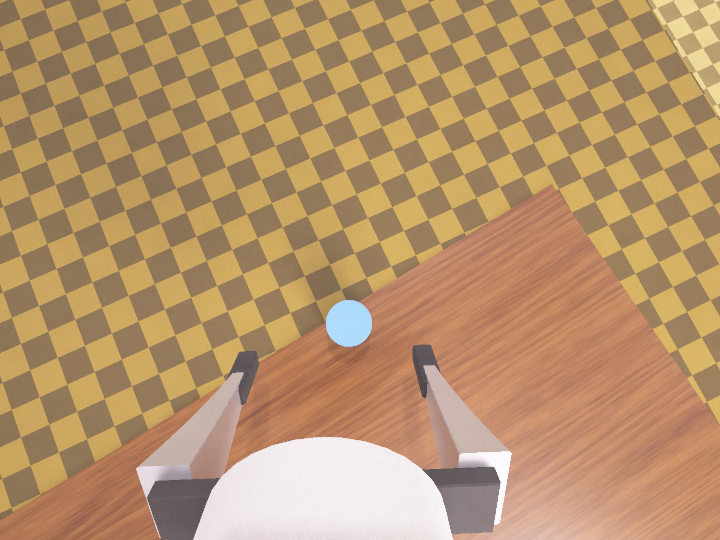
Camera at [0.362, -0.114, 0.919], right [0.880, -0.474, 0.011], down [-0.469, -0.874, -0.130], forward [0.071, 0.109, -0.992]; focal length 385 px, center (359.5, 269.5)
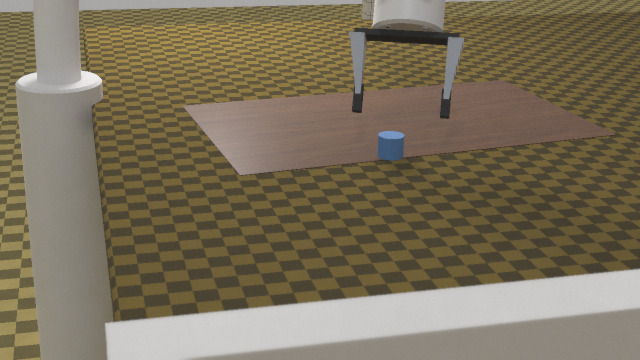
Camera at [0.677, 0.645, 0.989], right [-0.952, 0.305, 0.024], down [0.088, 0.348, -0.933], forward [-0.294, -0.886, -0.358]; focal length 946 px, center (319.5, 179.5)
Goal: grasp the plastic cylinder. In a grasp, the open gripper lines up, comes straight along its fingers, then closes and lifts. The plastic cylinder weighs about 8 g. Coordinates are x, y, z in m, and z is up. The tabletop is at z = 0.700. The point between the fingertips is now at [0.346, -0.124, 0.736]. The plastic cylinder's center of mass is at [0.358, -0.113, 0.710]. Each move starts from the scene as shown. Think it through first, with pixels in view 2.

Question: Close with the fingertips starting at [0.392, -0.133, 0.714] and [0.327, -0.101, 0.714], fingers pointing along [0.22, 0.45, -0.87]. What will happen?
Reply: Open fingertips: [349, 137] and [427, 143]
Their height above the table: 0.014 m
Way in: clear.
The fingers overlap it by 0.009 m from their tips.
Width at the pads: 0.022 m
Once gripped, the pads press on it head-on.
Weight: about 8 g
Center of mass: [390, 145]
The pads can hold that.
Answer: It's held firmly, and lifts cleanly.

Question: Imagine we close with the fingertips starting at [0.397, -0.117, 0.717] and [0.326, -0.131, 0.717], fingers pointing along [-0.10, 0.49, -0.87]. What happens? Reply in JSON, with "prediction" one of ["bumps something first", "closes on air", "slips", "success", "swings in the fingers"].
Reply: Open fingertips: [350, 140] and [415, 130]
Their height above the table: 0.017 m
Way in: clear.
The fingers overlap it by 0.004 m from their tips.
They meet a corner or a slope.
That's too steep for friction to hold.
Answer: {"prediction": "slips"}

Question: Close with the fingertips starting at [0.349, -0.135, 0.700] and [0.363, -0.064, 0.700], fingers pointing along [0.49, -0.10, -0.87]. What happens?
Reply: Open fingertips: [391, 147] and [406, 174]
Their height above the table: 0.000 m
Way in: a finger hits the table at [395, 147].
Answer: A finger hits the table on the way in.

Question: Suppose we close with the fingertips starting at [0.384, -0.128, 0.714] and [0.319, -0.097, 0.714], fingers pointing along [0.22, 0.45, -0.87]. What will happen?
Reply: Open fingertips: [359, 138] and [437, 144]
Their height above the table: 0.014 m
Way in: clear.
The fingers overlap it by 0.009 m from their tips.
Width at the pads: 0.022 m
Once gripped, the pads press on it head-on.
Weight: about 8 g
Center of mass: [390, 145]
The pads can hold that.
Answer: It's held firmly, and lifts cleanly.

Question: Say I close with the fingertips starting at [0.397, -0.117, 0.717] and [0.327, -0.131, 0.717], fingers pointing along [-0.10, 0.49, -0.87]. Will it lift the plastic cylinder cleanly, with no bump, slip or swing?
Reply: Open fingertips: [349, 140] and [415, 129]
Their height above the table: 0.017 m
Way in: clear.
The fingers overlap it by 0.003 m from their tips.
They meet a corner or a slope.
That's too steep for friction to hold.
Answer: No
